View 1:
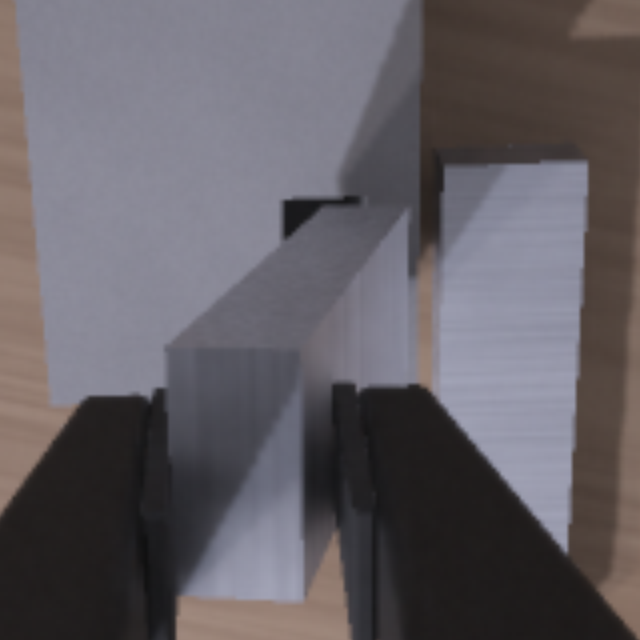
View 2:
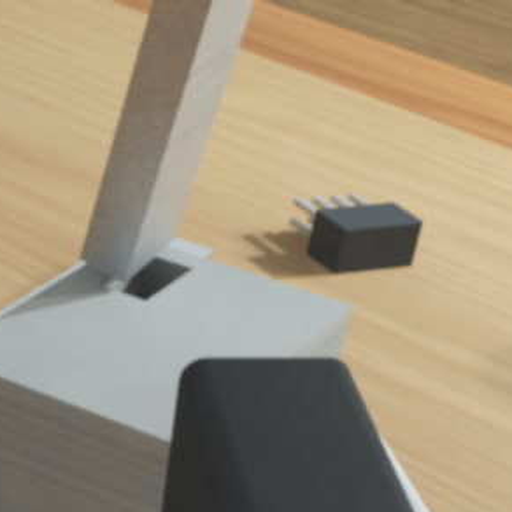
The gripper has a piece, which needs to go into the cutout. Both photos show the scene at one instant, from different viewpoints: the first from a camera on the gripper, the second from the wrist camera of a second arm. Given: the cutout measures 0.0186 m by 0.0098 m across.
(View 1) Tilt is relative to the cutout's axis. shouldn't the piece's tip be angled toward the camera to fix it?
yes
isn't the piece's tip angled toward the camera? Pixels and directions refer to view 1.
no
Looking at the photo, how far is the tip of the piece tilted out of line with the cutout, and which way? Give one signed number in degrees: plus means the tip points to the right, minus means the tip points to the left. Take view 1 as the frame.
9°
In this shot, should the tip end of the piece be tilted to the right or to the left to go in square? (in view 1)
It should be tilted to the left.
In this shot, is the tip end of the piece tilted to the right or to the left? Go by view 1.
It's tilted to the right.
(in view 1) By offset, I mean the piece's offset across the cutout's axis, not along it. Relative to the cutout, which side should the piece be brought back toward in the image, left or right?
Left
